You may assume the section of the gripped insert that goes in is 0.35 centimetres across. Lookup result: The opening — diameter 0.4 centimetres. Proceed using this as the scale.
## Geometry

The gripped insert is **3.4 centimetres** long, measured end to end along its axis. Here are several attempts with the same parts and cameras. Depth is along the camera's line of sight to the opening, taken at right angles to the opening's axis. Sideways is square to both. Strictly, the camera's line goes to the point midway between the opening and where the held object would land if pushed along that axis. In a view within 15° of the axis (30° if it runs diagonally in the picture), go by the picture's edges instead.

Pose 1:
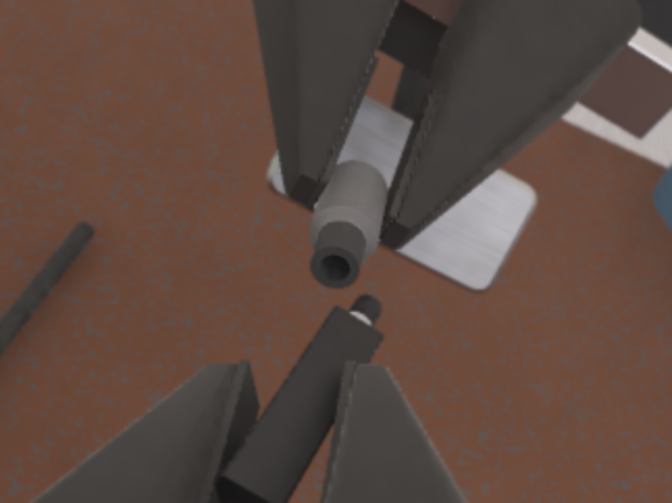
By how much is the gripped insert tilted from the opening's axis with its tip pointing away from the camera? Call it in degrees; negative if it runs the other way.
-7.5
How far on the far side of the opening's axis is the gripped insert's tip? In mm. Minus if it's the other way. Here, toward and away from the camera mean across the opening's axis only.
-1.9
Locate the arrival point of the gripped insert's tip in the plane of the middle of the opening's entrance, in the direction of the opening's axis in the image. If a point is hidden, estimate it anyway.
(377, 265)
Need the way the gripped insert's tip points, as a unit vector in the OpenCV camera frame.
[0.25, -0.62, 0.75]
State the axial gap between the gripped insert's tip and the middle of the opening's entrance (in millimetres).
9.4

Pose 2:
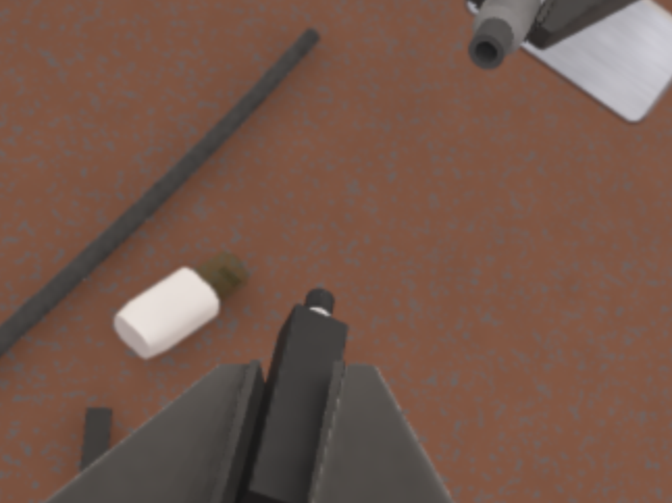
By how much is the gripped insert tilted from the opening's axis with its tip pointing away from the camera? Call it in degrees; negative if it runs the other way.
+8.3
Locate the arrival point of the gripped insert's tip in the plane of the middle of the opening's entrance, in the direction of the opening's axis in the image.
(469, 46)
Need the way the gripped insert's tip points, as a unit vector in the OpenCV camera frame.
[0.00, -0.67, 0.74]
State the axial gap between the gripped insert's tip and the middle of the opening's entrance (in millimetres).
68.5

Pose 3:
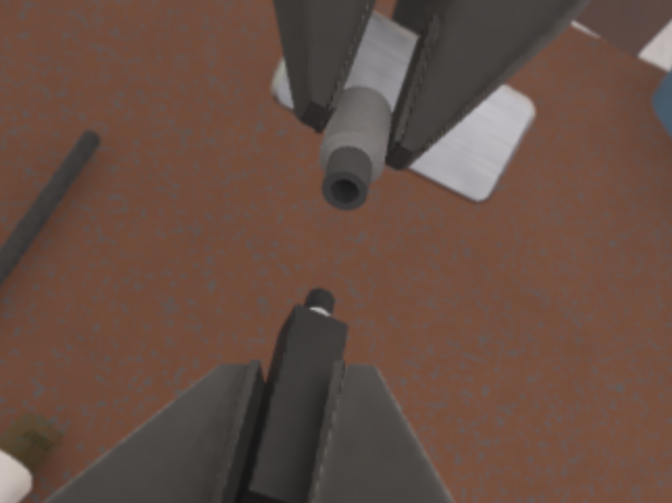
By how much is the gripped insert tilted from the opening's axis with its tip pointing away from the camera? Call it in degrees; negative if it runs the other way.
0.0
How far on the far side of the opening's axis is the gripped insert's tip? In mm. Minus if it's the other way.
0.0
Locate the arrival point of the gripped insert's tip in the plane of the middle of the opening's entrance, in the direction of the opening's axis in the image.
(344, 191)
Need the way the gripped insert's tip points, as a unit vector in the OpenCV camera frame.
[0.00, -0.67, 0.74]
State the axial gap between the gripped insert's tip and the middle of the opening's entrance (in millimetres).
24.0

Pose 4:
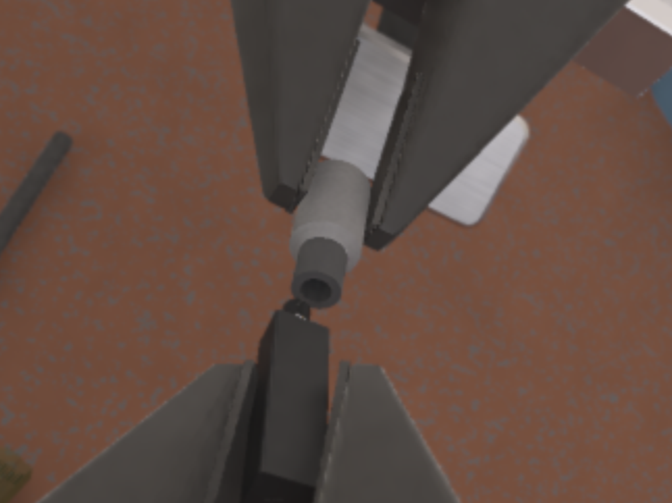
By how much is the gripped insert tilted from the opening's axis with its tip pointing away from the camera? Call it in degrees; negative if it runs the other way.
+11.0
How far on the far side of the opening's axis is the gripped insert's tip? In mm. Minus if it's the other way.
-0.5
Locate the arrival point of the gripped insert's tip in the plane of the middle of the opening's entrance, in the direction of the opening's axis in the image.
(302, 284)
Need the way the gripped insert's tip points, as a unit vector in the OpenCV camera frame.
[-0.14, -0.58, 0.80]
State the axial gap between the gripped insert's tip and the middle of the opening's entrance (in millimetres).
4.8
